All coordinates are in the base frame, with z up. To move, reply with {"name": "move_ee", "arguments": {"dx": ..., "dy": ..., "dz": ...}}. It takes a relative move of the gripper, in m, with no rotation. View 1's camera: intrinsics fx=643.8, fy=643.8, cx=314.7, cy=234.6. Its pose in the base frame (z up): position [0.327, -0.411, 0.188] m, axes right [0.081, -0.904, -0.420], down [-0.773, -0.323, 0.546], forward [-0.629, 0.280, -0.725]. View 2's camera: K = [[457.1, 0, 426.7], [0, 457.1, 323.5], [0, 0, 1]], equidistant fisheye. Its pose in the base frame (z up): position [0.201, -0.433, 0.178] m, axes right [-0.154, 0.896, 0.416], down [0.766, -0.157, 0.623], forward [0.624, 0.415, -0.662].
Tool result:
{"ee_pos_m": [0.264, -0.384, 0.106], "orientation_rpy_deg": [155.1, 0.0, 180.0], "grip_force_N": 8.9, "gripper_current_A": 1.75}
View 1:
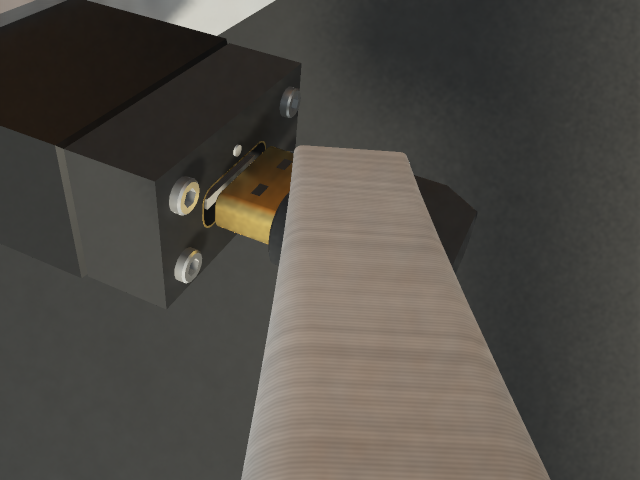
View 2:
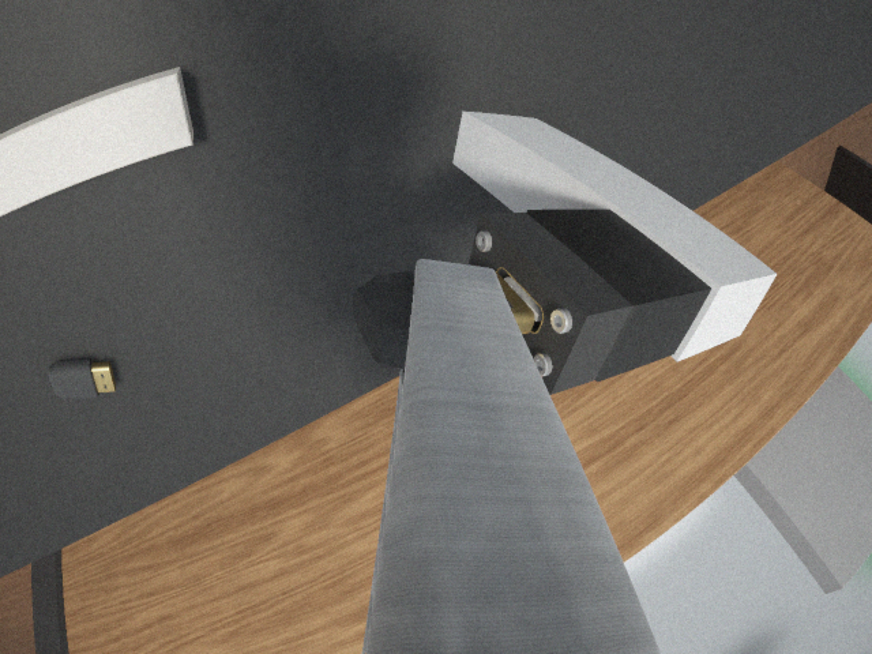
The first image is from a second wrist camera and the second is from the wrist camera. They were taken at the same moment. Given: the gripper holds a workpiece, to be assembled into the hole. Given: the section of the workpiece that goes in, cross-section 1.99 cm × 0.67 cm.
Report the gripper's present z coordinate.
0.106
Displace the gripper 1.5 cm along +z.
{"name": "move_ee", "arguments": {"dx": 0.000, "dy": 0.000, "dz": 0.015}}
